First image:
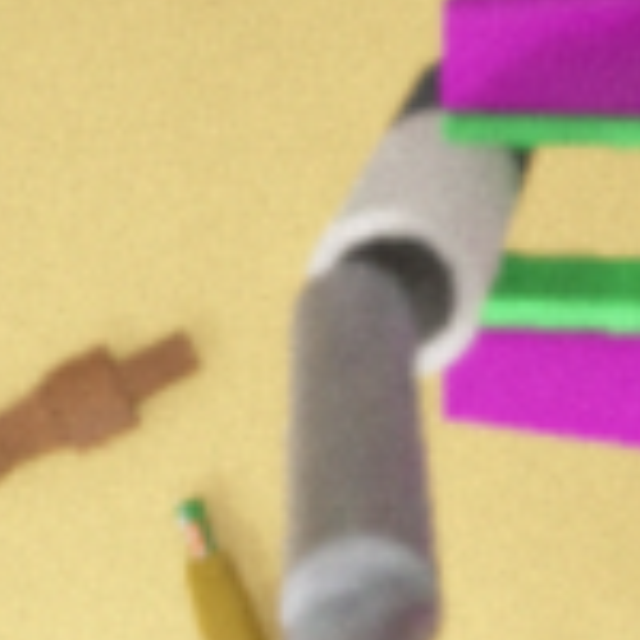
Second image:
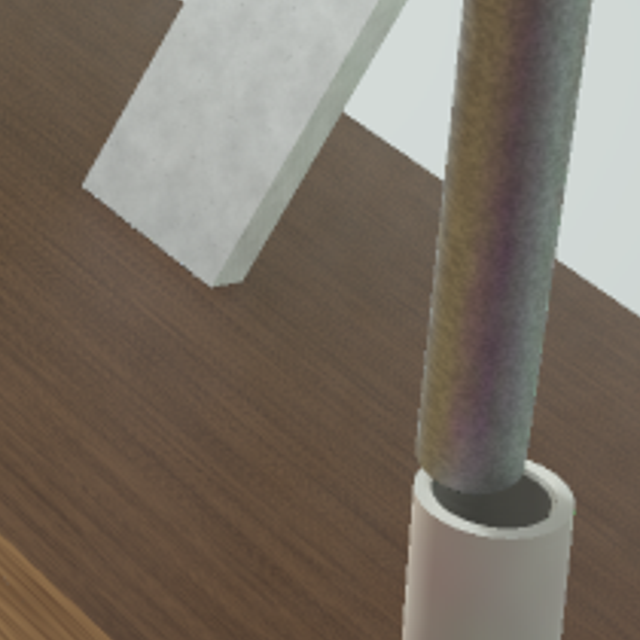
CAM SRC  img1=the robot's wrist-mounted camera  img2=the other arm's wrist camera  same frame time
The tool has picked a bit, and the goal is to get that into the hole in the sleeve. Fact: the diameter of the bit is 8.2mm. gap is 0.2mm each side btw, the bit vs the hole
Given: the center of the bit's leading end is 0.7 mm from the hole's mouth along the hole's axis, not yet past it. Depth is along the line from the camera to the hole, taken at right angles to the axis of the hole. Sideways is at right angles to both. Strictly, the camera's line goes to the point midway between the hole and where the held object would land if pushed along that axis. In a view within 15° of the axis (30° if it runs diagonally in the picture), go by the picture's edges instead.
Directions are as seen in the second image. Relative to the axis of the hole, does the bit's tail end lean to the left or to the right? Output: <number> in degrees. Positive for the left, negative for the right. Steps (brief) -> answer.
Leading end at (469, 463)
30 mm back along its center line: (513, 110)
If it were straight, that would be at (501, 80)
The difference has a component of 14.7 px to the right
At about 14.76 px/mm, that's 14.7 / 14.76 = 1.0 mm
Its tail end leans asin(1.0 / 30) = 2° that way, so its leading end points to the left
=> -2
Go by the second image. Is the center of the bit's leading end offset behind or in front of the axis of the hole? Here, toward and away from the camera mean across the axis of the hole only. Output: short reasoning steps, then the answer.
The second image: leading end at (469, 463), hole at (493, 492)
The first image: leading end at (351, 317), hole at (392, 295)
Let g be the gap along the axis, d the offset away from the second image's camera, and s the offset to the right in the second image
s ≈ -2.0 mm
In the second image it looks 1.8 mm out along the axis: 0.86 g + 0.51 d = 1.8
In the first image it looks -1.9 mm across the axis (right is positive): -0.98 d - 0.19 s = -1.9
Solving: g = 0.7 mm, d = 2.3 mm
=> behind
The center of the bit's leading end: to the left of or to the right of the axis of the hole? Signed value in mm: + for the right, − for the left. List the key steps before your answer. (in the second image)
Leading end at (469, 463), hole at (493, 492)
Gap along the axis ≈ 0.7 mm
Pushed straight in, it lands at (468, 472)
Its miss has a component of 26.8 px to the left
Scale that way ≈ 13.69 px/mm
Offset = 26.8 / 13.69 = 2.0 mm
=> -2.0
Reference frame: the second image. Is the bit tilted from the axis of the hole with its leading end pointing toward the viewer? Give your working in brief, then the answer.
If it were straight, the bit would be seen about 60° from end-on
It's seen about 50° from end-on
Its tail end leans 60 - 50 = 10° toward the viewer, so its leading end points away from the viewer
=> no
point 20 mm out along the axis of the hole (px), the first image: (340, 410)
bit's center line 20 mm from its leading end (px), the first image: (356, 438)
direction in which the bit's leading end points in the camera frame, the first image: [-0.03, -0.40, 0.91]
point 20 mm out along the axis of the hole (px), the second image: (516, 238)
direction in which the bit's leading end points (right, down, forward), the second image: [-0.04, 0.91, 0.41]
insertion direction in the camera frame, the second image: [-0.04, 0.97, 0.23]
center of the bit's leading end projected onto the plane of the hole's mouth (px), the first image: (353, 313)
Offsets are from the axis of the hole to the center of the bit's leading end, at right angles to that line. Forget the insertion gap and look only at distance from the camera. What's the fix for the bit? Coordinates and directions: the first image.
Move it toward the camera.
